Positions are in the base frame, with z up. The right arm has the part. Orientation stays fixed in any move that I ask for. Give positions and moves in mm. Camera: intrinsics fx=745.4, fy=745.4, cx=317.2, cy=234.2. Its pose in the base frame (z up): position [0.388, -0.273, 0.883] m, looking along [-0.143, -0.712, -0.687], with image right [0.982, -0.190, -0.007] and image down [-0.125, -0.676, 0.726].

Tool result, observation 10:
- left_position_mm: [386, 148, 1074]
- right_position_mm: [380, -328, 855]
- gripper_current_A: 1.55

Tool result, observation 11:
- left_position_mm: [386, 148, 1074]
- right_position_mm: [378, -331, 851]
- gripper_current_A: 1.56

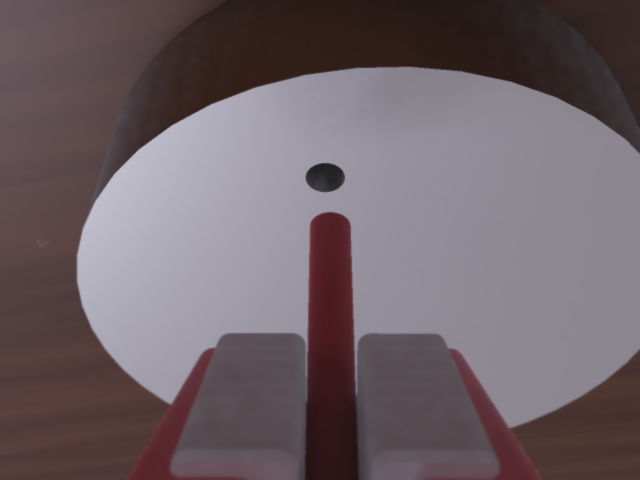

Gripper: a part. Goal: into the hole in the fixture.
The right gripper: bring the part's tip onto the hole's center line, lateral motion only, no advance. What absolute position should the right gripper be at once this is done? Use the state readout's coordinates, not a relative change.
[377, -335, 851]

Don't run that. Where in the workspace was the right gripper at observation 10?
[380, -328, 855]

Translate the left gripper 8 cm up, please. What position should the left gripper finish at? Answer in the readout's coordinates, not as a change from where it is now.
[386, 148, 1154]
